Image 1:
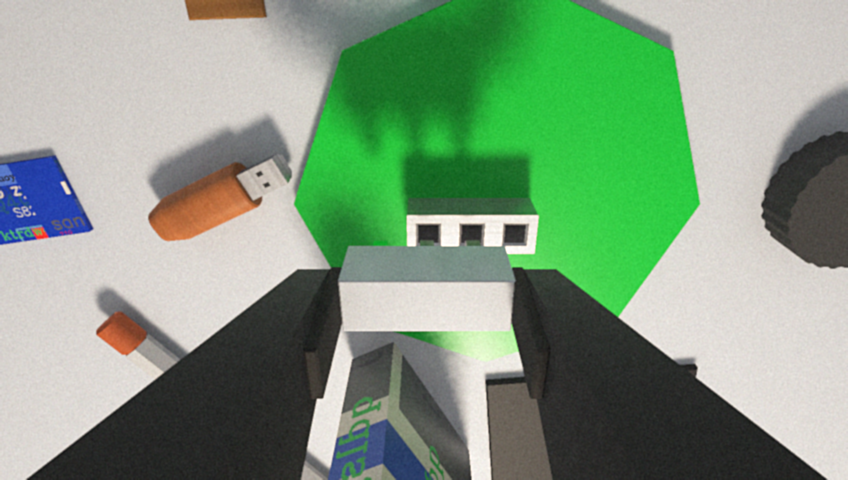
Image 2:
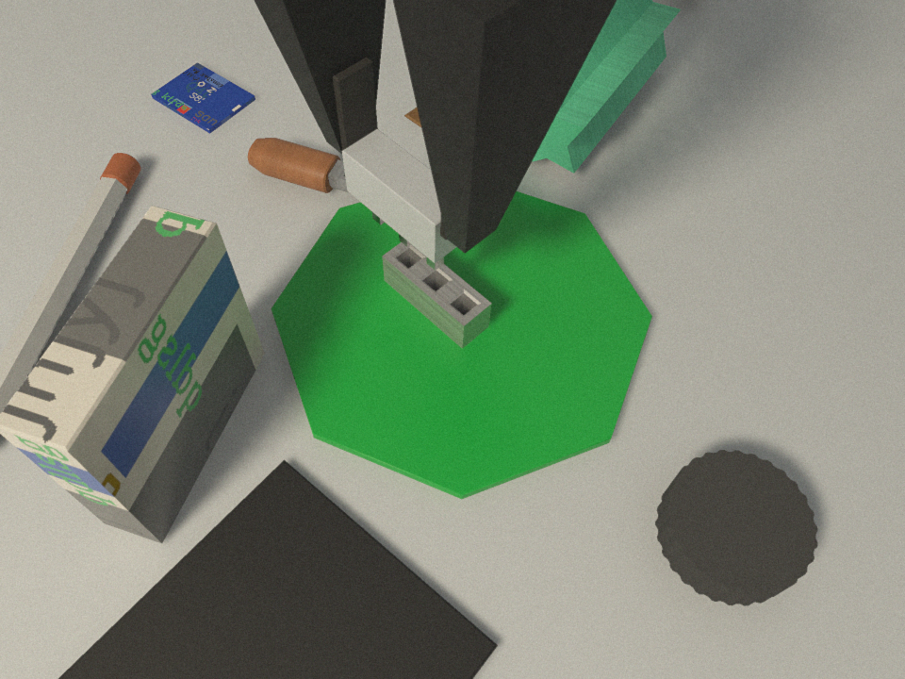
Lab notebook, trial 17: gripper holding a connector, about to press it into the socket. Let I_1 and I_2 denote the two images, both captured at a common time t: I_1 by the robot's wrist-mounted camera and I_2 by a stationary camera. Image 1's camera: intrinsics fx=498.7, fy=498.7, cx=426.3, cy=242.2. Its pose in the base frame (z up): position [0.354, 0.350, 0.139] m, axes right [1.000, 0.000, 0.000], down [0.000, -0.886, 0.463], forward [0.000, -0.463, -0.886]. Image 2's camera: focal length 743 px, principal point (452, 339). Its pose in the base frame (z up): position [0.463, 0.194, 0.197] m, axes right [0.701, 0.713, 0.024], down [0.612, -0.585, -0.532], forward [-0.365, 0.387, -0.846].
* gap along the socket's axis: 7.1 mm
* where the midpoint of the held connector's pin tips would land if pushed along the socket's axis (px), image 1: (426, 234)
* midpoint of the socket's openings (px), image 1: (471, 234)
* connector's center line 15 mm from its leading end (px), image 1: (426, 276)
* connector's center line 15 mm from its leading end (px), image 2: (406, 206)
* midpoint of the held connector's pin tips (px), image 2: (407, 240)
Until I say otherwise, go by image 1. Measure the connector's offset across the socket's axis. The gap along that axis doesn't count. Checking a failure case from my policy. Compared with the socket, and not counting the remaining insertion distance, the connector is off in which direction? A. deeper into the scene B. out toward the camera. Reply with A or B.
B
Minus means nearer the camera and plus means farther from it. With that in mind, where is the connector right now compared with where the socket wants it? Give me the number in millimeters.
-1.4 mm
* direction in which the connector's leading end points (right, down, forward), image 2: [-0.02, 0.53, 0.85]
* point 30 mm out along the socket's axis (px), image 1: (482, 295)
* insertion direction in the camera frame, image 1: [0.00, -0.46, 0.89]
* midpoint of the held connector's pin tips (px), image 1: (426, 246)
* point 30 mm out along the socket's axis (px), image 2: (436, 212)
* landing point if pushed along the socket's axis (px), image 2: (408, 255)
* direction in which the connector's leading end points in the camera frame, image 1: [0.00, -0.46, 0.89]
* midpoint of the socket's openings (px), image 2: (435, 279)
